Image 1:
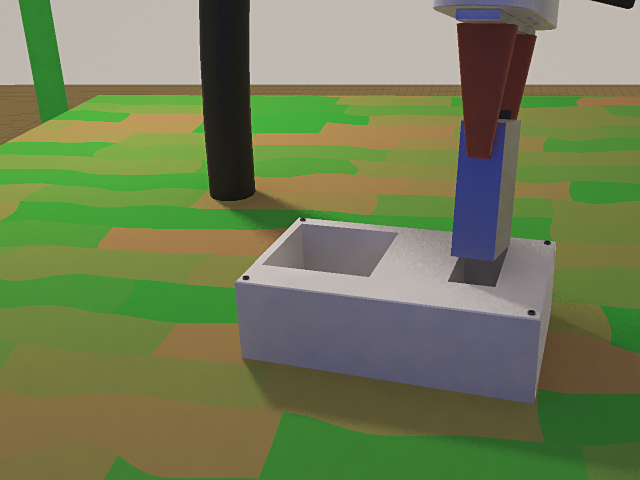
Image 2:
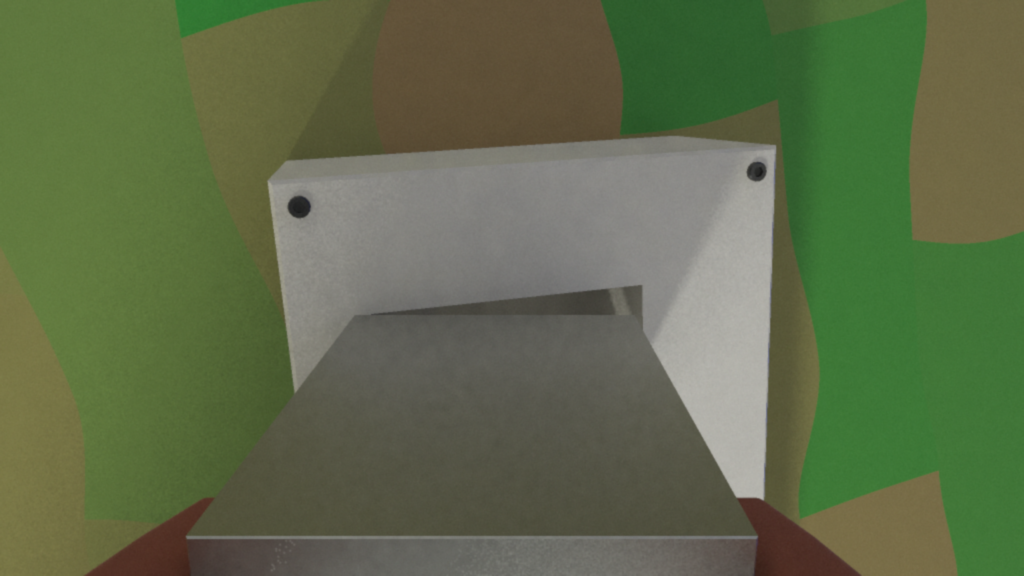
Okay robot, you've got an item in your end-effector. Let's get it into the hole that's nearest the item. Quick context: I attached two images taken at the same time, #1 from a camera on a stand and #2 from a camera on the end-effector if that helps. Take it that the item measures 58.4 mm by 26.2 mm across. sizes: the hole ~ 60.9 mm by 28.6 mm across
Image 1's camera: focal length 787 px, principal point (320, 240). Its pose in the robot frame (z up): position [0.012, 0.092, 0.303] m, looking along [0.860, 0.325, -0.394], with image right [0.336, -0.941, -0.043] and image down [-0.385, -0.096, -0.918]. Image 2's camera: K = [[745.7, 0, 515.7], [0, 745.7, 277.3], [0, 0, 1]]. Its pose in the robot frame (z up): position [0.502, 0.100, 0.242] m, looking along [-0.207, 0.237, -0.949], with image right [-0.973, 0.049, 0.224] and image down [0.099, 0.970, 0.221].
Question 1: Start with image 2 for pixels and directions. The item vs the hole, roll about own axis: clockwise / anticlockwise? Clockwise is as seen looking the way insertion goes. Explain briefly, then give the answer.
Across its leading end, its midline runs from (357, 373) to (631, 373)
Matched to the hole, that would run from (358, 380) to (632, 367)
So it's rolled about 3° clockwise
=> Clockwise

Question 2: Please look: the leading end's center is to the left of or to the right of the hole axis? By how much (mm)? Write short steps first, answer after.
Leading end at (494, 373), hole at (515, 360)
Gap along the axis ≈ 6.7 mm
Pushed straight in, it lands at (489, 363)
Its miss has a component of 26.3 px to the left
Scale that way ≈ 4.41 px/mm
Offset = 26.3 / 4.41 = 6.0 mm
=> 6.0 mm left

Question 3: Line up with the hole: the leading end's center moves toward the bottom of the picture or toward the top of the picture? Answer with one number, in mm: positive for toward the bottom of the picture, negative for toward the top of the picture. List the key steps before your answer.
Leading end at (494, 373), hole at (515, 360)
Gap along the axis ≈ 6.7 mm
Pushed straight in, it lands at (489, 363)
Its miss has a component of 1.0 px toward the bottom of the picture
Scale that way ≈ 4.26 px/mm
Offset = 1.0 / 4.26 = 0.2 mm
=> -0.2

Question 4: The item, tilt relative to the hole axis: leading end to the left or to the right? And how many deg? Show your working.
Leading end at (494, 373)
50 mm back along its center line: (485, 493)
If it were straight, that would be at (560, 488)
The difference has a component of 73.8 px to the left
At about 6.58 px/mm, that's 73.8 / 6.58 = 11.2 mm
Its rear end leans asin(11.2 / 50) = 13° that way, so its leading end points to the right
=> 13° right
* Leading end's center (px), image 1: (481, 250)
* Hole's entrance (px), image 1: (479, 263)
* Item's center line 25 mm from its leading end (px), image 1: (484, 211)
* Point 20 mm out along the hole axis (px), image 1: (480, 234)
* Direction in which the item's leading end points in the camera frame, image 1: [-0.04, 0.98, 0.19]
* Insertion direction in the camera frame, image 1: [0.04, 0.92, 0.39]
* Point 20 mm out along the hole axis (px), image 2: (537, 393)
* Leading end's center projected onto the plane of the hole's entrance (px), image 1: (481, 259)
